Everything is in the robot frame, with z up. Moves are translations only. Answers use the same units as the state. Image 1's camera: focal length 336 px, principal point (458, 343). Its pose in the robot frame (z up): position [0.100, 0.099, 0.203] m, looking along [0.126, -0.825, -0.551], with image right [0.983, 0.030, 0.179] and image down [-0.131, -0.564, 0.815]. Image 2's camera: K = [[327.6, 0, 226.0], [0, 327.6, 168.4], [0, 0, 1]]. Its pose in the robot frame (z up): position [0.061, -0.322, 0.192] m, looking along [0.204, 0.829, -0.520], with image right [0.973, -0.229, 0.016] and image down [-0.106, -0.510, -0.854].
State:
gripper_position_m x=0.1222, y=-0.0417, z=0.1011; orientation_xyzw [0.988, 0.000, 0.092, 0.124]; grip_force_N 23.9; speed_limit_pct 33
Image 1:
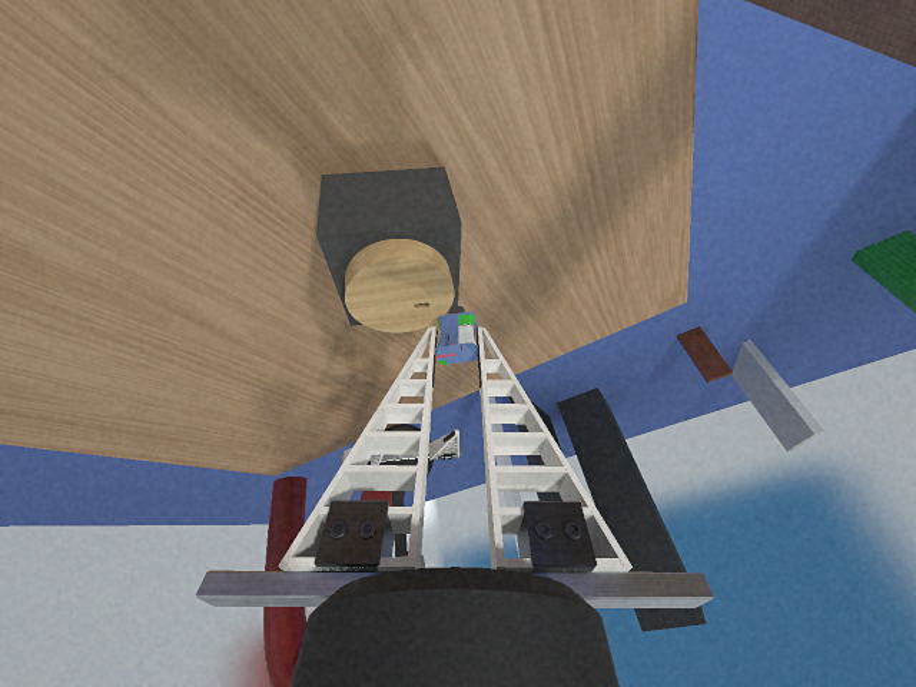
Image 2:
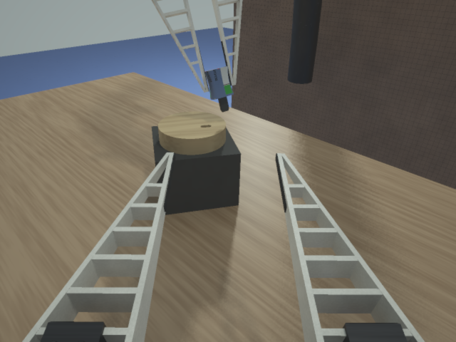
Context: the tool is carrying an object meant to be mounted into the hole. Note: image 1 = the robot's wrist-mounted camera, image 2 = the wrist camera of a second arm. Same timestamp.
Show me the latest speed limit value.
33%
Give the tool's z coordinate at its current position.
0.1011
